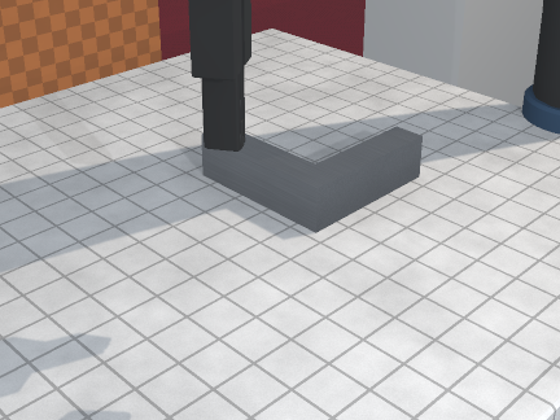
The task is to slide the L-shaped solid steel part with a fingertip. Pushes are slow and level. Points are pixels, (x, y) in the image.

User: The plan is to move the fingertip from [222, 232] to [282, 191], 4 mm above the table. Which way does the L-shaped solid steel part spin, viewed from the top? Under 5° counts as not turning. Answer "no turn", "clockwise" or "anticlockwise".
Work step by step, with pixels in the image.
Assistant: In the image, it goes mostly right.
The center of mass is at [312, 173]. Projected to the push's height, it's at [312, 189].
The push's line passes above the center of mass.
Pushing right, above the center of mass, turns it clockwise.
Answer: clockwise
